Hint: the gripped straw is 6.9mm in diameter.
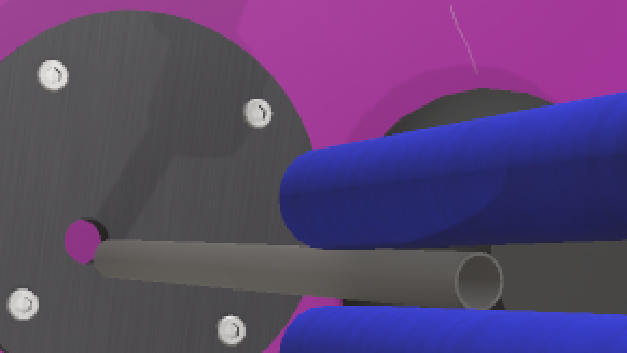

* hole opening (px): [87, 241]
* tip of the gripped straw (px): [111, 258]
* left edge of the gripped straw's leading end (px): [93, 258]
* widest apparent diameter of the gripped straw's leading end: 38 px
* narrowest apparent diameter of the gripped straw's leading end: 35 px
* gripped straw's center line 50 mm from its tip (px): [237, 266]
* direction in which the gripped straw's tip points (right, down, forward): [-0.48, -0.04, 0.87]
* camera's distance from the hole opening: 27.4 cm
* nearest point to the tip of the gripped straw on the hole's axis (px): [99, 239]
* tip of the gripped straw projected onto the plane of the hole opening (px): [98, 259]
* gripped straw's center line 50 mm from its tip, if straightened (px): [199, 254]
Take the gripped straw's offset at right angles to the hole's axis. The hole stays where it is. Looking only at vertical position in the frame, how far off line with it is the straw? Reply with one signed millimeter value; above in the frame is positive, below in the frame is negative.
-3 mm
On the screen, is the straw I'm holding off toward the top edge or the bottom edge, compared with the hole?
bottom
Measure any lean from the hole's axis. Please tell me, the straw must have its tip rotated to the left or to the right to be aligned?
To the right.
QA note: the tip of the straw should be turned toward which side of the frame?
Right
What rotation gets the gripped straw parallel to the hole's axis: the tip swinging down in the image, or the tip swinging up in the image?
down
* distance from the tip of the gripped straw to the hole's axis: 4 mm
